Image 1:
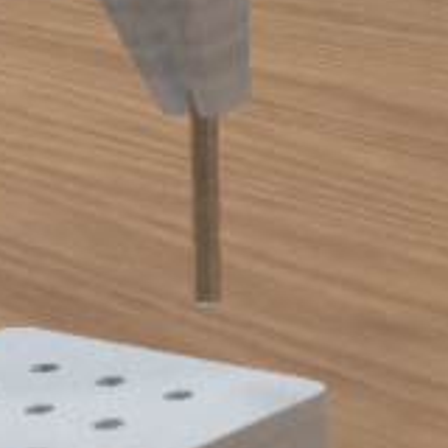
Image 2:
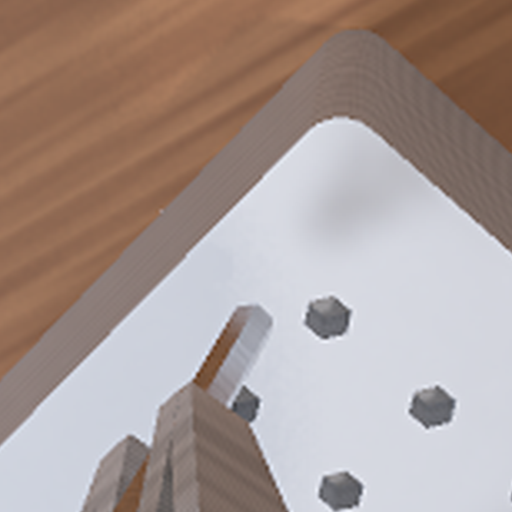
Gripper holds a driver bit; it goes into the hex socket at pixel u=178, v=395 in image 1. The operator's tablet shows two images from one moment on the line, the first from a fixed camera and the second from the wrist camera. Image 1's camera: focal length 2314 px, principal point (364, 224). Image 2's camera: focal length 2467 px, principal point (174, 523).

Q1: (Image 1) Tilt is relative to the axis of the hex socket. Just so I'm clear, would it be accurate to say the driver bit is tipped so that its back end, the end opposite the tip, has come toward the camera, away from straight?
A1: No
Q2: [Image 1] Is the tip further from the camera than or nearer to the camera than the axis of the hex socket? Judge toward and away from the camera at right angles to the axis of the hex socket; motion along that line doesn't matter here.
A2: Further
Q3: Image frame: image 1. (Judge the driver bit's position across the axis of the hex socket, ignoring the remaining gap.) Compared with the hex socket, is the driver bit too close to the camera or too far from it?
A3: Too far
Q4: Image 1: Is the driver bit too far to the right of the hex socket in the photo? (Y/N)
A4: Y
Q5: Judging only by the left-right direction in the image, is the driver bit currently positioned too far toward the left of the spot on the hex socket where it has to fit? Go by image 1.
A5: No
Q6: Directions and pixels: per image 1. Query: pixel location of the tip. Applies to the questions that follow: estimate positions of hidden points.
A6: (207, 301)
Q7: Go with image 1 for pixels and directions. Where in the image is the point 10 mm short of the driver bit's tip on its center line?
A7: (205, 207)
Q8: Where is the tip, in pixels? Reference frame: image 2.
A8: (253, 322)
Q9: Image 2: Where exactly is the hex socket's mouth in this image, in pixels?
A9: (327, 317)
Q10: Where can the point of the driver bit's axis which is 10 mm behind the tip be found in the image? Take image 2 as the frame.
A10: (219, 379)
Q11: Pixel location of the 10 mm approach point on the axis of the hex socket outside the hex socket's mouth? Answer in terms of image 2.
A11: (318, 380)
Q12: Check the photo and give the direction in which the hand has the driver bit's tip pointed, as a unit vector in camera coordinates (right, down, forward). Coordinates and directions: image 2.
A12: [0.25, -0.45, 0.86]
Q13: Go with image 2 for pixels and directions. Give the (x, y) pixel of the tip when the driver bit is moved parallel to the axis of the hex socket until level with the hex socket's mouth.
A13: (264, 270)
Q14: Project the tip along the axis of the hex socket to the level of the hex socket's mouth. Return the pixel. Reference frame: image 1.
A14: (213, 379)
